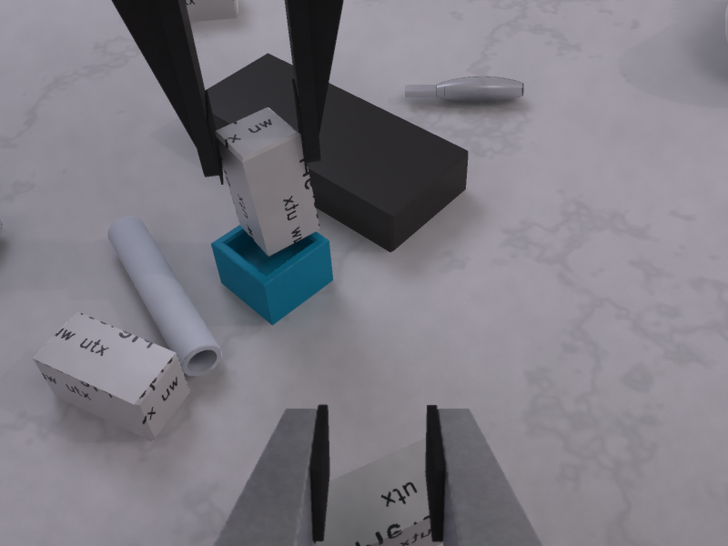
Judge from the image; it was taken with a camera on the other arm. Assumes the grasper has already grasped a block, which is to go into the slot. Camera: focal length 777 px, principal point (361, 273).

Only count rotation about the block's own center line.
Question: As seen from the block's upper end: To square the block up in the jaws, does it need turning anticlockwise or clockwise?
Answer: clockwise
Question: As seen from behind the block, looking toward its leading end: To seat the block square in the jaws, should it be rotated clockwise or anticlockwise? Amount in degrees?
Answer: clockwise, 24.5°
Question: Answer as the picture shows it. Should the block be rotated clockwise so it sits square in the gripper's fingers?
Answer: yes
